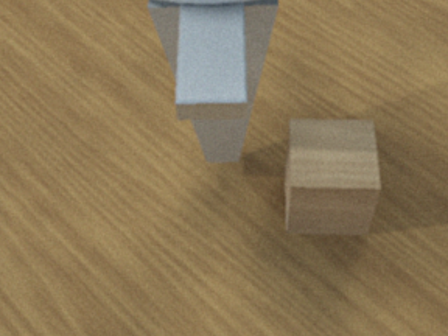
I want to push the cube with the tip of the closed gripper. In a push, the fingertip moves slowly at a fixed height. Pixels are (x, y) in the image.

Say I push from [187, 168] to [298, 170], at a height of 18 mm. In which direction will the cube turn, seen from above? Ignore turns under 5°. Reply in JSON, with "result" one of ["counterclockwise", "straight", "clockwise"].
{"result": "straight"}
